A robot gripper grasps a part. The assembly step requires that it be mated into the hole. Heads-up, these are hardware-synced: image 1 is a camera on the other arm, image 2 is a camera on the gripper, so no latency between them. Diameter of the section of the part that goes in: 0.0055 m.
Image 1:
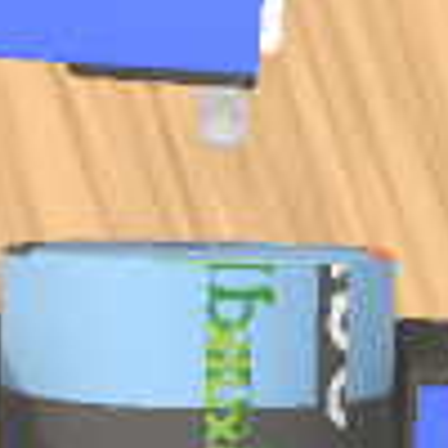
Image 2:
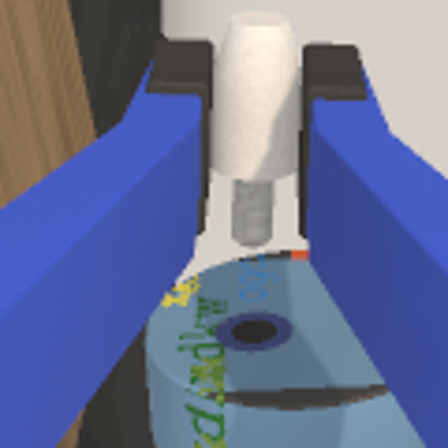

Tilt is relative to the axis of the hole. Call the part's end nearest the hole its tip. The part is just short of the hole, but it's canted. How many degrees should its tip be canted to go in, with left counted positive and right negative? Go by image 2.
-5°
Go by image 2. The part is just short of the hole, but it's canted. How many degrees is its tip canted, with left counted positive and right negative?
+5°
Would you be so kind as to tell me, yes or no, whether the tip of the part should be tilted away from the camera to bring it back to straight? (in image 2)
Yes
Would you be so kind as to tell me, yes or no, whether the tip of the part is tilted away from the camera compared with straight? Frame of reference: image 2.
No
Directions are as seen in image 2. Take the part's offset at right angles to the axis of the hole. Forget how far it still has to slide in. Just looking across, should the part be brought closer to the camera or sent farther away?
closer
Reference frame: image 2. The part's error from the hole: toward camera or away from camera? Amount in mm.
Away from camera, 4.7 mm.
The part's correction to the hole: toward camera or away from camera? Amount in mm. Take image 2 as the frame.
Toward camera, 4.7 mm.
